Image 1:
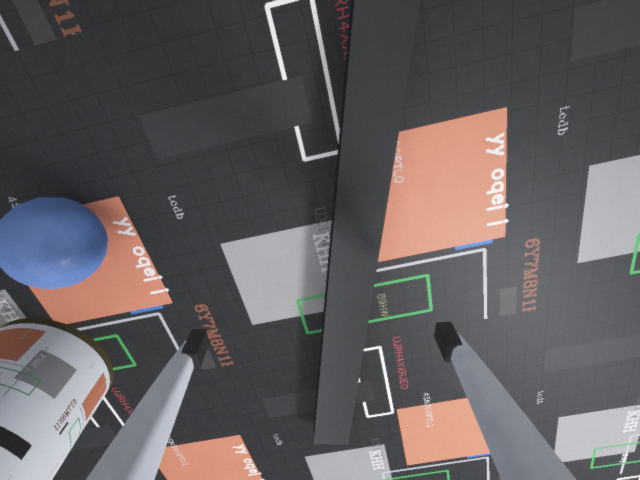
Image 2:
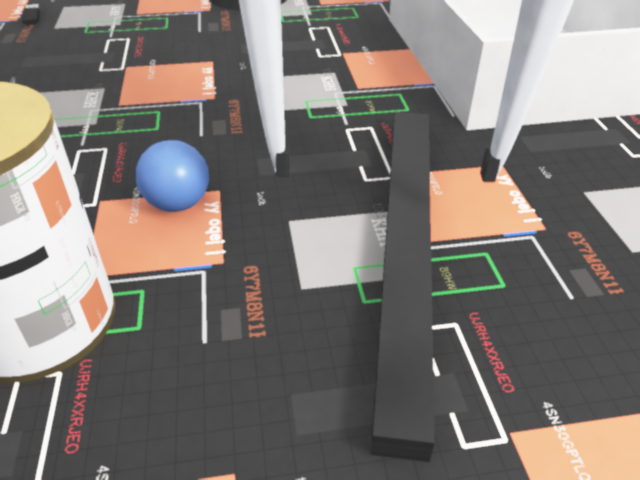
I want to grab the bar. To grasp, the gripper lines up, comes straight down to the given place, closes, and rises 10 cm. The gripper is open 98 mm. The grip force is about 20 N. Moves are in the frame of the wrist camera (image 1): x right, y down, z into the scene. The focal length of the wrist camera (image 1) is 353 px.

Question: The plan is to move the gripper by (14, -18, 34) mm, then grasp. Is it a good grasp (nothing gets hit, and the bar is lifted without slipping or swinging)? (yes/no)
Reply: yes

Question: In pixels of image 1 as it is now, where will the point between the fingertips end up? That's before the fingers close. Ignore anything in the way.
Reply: (347, 281)

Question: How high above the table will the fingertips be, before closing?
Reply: 11 mm

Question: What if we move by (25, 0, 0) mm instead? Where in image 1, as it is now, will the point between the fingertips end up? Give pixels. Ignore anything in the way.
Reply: (380, 332)

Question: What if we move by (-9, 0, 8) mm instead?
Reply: (302, 328)
